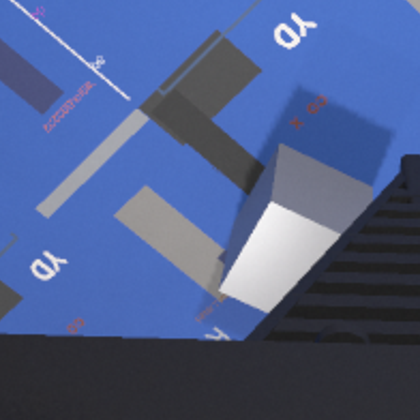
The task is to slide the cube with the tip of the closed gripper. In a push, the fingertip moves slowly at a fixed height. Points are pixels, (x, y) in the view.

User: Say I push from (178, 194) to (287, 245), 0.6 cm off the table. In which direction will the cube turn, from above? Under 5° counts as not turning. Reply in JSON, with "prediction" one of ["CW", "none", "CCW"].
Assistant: {"prediction": "CCW"}

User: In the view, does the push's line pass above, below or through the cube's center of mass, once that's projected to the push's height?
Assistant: Below it

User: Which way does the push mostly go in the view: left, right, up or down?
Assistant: right
